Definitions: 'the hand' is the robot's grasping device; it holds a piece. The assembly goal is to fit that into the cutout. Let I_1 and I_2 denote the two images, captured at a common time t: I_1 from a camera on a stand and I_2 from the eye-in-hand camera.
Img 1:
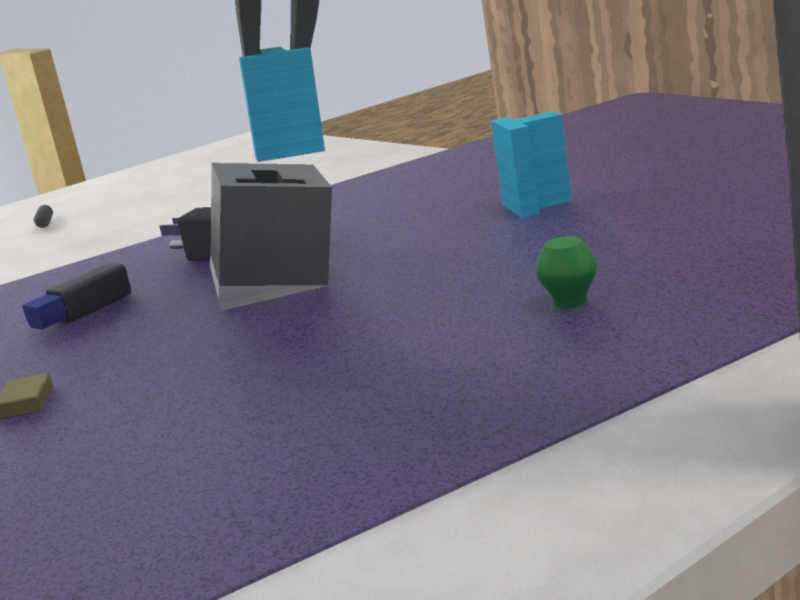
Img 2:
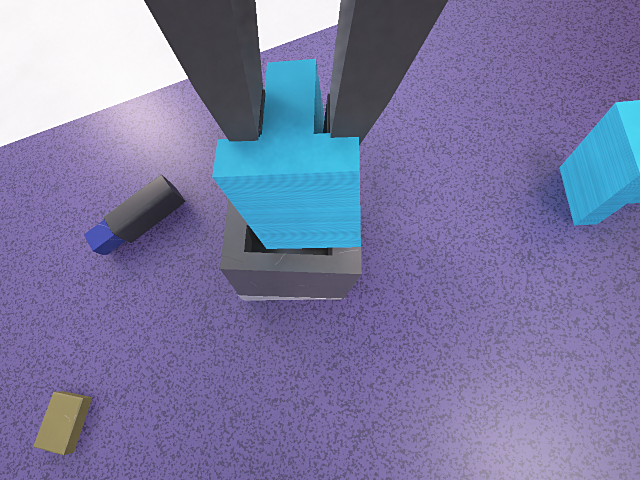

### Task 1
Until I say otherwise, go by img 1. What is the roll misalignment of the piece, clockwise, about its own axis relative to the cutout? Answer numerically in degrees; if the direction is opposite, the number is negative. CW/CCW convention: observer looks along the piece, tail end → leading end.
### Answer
0
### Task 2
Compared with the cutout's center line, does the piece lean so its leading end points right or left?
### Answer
Right
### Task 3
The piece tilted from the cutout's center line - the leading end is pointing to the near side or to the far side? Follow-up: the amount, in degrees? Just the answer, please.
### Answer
Far side, 1 degree
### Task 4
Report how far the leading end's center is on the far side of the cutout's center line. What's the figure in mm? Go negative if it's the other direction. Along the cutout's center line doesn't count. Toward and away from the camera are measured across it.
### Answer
-1
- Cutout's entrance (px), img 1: [268, 176]
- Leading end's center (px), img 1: [287, 151]
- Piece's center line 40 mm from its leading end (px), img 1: [274, 68]
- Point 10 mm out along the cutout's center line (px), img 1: [268, 156]
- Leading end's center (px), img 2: [314, 205]
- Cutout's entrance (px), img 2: [290, 213]
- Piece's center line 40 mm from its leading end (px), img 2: [294, 135]
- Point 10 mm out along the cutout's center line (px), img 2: [290, 202]
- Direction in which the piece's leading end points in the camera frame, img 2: [0.11, 0.35, 0.93]
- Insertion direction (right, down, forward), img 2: [-0.07, 0.35, 0.94]
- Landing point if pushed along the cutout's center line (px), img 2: [312, 219]
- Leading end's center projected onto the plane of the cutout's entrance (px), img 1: [286, 177]
